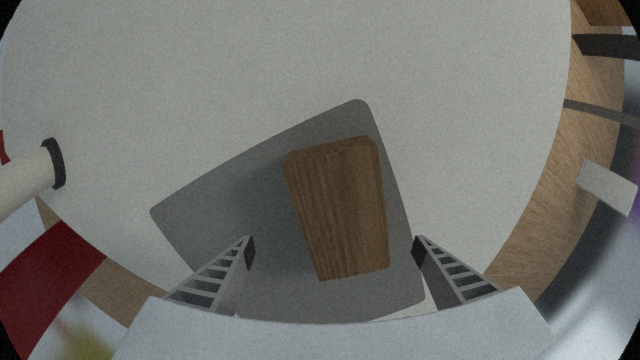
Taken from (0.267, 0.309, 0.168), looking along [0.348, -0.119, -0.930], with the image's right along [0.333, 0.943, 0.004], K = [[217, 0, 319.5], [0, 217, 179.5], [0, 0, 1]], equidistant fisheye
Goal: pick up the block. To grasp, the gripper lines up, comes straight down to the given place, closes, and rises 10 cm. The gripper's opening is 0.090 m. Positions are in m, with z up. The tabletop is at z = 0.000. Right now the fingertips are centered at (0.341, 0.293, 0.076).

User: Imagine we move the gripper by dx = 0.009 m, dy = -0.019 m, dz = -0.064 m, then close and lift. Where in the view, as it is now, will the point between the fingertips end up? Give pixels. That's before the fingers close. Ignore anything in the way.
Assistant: (312, 211)

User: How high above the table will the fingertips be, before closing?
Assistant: 0.012 m

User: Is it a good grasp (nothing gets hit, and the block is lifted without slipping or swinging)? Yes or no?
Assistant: No
